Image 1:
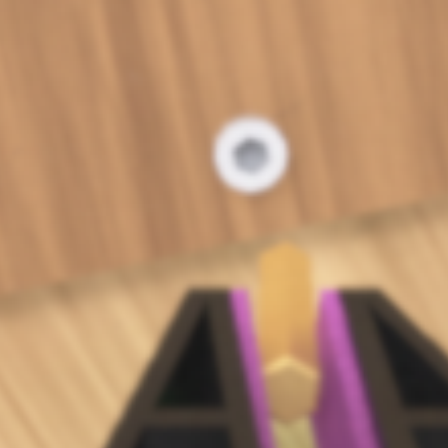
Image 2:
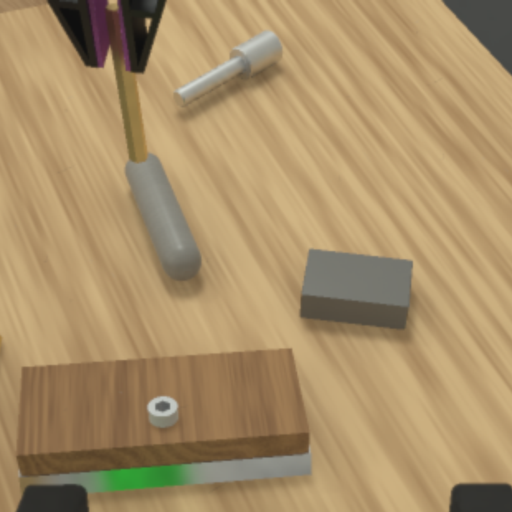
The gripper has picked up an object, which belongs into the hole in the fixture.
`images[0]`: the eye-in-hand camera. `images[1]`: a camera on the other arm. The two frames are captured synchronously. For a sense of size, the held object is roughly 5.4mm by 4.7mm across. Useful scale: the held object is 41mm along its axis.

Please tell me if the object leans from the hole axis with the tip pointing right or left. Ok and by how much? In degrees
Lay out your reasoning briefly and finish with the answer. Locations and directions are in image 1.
Tip at [285, 268]
30 mm back along its center line: [286, 352]
If it were straight, that would be at [310, 355]
The difference has a component of 23.6 px left
At about 12.48 px/mm, that's 23.6 / 12.48 = 1.9 mm
Its tail end leans asin(1.9 / 30) = 4° that way, so its tip points right
So: right, 4°

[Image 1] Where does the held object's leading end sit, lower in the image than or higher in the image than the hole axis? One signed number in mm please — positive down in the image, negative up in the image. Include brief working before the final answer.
Tip at [285, 268], hole at [251, 156]
Gap along the axis ≈ 88.3 mm
Pushed straight in, it lands at [243, 124]
Its miss has a component of 31.7 px up in the image
Scale that way ≈ 6.89 px/mm
Offset = 31.7 / 6.89 = 4.6 mm
So: -4.6

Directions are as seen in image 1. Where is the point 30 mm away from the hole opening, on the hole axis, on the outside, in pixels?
[262, 196]

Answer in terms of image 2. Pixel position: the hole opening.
[162, 406]

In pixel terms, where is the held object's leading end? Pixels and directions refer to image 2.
[139, 159]

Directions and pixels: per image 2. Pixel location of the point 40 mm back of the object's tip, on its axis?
[115, 10]

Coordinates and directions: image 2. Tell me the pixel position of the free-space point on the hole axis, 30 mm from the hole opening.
[155, 336]

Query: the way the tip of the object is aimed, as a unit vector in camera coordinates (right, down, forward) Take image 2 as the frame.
[0.05, 0.69, 0.72]

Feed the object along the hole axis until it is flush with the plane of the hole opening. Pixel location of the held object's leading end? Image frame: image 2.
[161, 397]

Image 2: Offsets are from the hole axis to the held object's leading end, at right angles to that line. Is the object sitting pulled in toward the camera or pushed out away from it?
Pushed out away from the camera, 4.7 mm.
